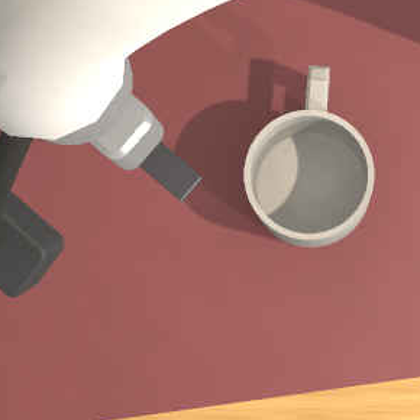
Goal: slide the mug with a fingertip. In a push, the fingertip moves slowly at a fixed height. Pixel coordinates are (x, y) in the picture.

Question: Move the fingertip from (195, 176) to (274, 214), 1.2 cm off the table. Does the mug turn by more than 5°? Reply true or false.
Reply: true
